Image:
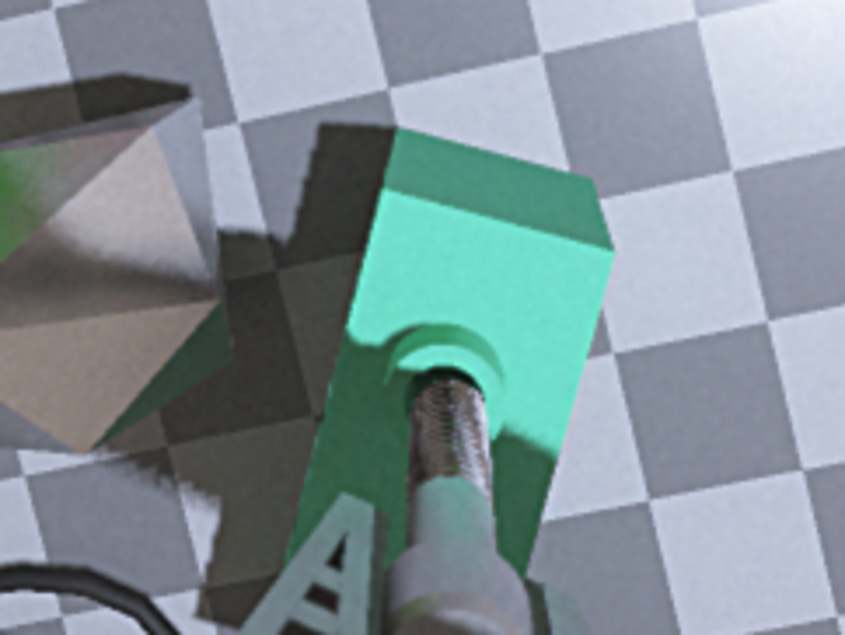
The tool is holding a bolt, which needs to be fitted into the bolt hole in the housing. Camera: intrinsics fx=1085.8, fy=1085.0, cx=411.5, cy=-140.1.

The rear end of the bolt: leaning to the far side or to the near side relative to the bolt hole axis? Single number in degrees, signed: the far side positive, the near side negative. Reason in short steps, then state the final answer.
Tip at [448, 414]
30 mm back along its center line: [450, 564]
If it were straight, that would be at [442, 578]
The difference has a component of 14.6 px to the near side
At about 9.22 px/mm, that's 14.6 / 9.22 = 1.6 mm
Its rear end leans asin(1.6 / 30) = 3° that way, so its tip points to the far side
=> -3
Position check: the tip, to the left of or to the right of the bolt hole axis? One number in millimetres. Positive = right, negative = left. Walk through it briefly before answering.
Tip at [448, 414], bolt hole at [444, 403]
Gap along the axis ≈ 1.6 mm
Pushed straight in, it lands at [448, 407]
Its miss has a component of 4.8 px right
Scale that way ≈ 7.53 px/mm
Offset = 4.8 / 7.53 = 0.6 mm
=> +0.6
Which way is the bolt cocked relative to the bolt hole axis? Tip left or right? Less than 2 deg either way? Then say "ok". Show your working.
Tip at [448, 414]
30 mm back along its center line: [450, 564]
If it were straight, that would be at [442, 578]
The difference has a component of 6.8 px right
At about 9.65 px/mm, that's 6.8 / 9.65 = 0.7 mm
Its rear end leans asin(0.7 / 30) = 1° that way, so its tip points left
=> ok
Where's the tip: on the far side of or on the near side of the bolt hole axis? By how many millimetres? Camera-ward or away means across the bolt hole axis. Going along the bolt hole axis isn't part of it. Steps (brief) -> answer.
Tip at [448, 414], bolt hole at [444, 403]
Gap along the axis ≈ 1.6 mm
Pushed straight in, it lands at [448, 407]
Its miss has a component of 3.5 px to the far side
Scale that way ≈ 7.27 px/mm
Offset = 3.5 / 7.27 = 0.5 mm
=> far side, 0.5 mm
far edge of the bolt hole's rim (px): [442, 443]
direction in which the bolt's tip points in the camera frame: [0.03, -0.01, 1.00]
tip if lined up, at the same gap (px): [443, 410]
